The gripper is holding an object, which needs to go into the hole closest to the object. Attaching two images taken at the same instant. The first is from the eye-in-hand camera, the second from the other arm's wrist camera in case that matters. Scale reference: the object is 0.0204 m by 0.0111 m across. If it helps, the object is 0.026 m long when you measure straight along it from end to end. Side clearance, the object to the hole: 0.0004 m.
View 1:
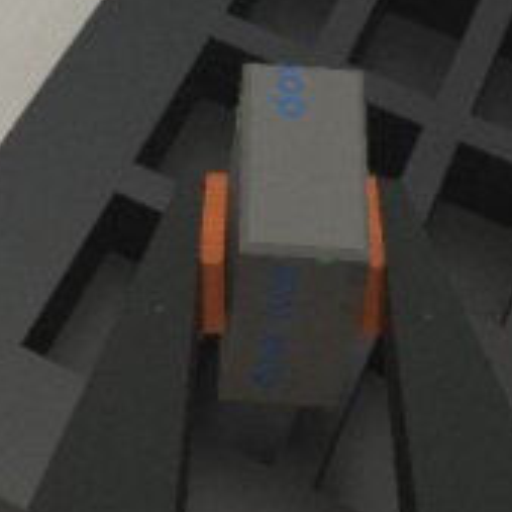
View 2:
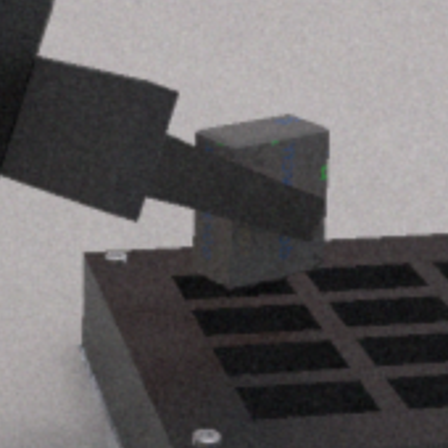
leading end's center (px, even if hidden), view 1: (276, 310)
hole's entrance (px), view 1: (258, 353)
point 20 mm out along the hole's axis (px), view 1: (283, 247)
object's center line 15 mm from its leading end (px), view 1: (292, 223)
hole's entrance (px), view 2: (255, 319)
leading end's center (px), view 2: (258, 271)
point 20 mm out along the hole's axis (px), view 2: (260, 213)
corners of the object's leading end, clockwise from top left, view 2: (197, 272), (283, 253), (318, 269), (231, 289)
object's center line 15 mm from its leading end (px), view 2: (260, 189)
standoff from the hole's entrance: 1.0 cm
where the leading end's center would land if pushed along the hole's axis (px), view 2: (255, 321)
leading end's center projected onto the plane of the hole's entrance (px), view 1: (265, 358)

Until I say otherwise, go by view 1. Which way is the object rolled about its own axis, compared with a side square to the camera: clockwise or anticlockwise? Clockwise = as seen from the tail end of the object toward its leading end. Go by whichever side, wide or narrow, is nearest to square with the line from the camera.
anticlockwise

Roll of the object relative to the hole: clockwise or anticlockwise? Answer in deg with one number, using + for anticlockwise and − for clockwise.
+23

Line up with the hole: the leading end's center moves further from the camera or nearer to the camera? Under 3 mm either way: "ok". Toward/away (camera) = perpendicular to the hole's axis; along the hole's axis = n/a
ok

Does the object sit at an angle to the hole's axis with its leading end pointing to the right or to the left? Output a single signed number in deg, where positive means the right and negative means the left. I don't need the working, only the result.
+2

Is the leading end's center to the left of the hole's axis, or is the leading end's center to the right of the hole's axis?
right

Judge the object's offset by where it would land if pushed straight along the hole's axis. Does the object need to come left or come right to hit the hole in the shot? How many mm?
Left, 1 mm

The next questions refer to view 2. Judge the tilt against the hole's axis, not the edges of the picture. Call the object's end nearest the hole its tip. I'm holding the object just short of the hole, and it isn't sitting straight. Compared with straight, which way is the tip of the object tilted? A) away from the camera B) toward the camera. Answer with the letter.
B

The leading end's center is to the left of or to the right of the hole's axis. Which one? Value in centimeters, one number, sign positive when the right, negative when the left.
0.0
